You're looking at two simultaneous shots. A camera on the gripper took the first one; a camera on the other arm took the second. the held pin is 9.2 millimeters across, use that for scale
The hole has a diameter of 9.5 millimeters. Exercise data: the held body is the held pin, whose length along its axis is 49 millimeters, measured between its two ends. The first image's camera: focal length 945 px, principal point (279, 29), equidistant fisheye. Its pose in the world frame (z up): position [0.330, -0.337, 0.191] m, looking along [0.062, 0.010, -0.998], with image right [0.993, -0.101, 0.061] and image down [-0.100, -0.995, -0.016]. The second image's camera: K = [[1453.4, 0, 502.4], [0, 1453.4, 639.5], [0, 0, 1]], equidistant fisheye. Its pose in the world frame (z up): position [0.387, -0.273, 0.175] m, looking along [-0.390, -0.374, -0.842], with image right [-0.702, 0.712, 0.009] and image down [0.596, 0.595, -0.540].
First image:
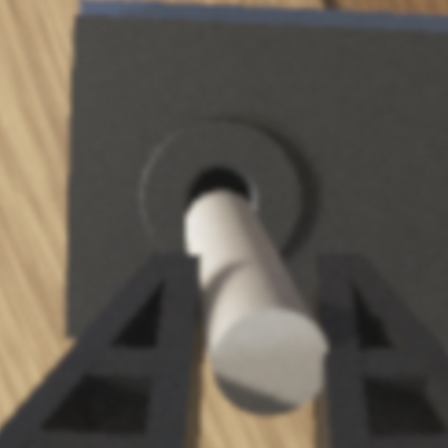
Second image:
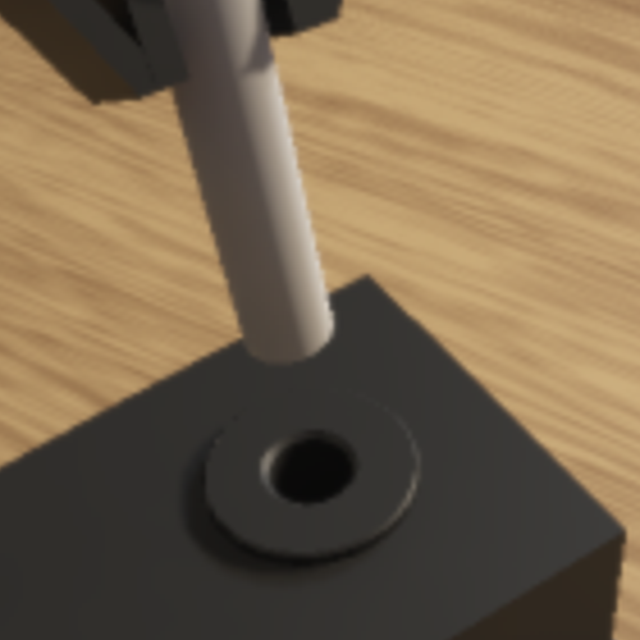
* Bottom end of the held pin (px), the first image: (222, 227)
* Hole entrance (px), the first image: (221, 199)
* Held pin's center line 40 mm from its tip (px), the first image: (257, 326)
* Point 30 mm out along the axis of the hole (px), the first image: (221, 239)
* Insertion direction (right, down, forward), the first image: [-0.06, 0.02, 1.00]
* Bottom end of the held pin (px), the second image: (287, 330)
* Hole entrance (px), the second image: (309, 466)
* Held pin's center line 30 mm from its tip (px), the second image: (227, 95)
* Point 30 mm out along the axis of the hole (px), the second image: (280, 270)
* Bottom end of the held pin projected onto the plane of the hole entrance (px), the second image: (308, 466)
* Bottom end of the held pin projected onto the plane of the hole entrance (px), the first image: (222, 200)
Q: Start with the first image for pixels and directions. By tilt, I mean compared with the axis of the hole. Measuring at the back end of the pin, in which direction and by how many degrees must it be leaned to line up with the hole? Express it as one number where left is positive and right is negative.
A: +4°
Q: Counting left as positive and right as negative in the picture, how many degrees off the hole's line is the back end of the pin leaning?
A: -4°
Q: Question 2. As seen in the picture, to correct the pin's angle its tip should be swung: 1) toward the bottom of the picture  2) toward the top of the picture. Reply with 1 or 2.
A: 1
